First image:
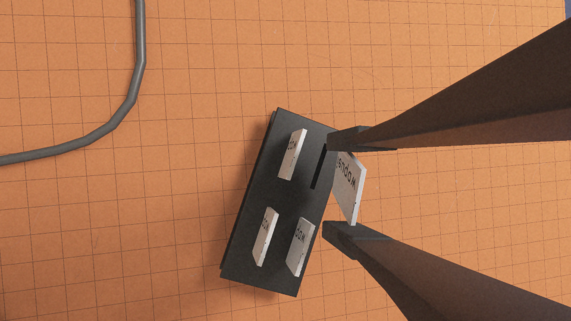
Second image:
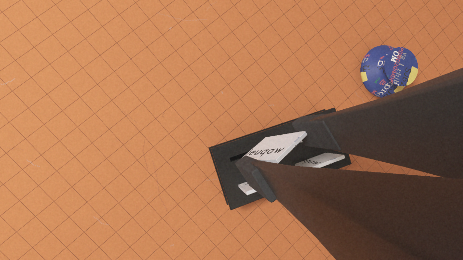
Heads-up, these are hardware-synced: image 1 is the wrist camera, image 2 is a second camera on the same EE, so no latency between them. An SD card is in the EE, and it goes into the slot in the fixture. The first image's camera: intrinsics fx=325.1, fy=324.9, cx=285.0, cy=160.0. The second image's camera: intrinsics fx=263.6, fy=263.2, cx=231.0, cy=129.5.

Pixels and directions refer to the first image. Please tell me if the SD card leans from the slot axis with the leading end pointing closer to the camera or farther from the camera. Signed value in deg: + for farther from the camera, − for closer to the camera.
5
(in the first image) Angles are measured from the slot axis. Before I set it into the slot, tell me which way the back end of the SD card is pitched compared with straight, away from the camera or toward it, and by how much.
Toward the camera by 5°
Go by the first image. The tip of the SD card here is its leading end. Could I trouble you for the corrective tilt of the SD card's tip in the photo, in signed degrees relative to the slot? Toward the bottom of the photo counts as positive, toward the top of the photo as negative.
+20°
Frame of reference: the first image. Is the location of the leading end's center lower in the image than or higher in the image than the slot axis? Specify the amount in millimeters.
Lower, 0.3 mm
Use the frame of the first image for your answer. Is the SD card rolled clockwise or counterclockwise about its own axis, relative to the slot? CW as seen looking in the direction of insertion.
Counterclockwise
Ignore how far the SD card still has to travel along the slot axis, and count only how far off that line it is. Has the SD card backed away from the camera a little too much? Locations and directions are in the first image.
Yes
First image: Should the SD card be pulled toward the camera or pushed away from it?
pulled
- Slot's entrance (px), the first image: (319, 166)
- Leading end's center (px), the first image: (337, 168)
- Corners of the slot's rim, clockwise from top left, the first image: (324, 143), (329, 144), (314, 189), (309, 188)
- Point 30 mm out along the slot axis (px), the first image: (341, 167)
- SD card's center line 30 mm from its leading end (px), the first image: (356, 196)
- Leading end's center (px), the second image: (253, 150)
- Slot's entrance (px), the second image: (248, 153)
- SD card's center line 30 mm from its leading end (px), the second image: (290, 146)
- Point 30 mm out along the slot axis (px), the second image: (263, 157)
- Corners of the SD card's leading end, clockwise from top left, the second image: (237, 161), (265, 137), (267, 140), (239, 164)
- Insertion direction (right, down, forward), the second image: [-0.19, 0.01, 0.98]
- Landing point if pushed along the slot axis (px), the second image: (245, 148)
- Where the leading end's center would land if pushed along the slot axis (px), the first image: (325, 167)
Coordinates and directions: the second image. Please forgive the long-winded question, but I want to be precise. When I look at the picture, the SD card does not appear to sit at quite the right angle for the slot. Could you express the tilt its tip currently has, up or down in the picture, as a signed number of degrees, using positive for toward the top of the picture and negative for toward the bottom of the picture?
-7°
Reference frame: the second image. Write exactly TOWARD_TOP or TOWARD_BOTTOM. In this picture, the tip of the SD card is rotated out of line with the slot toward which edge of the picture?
TOWARD_BOTTOM
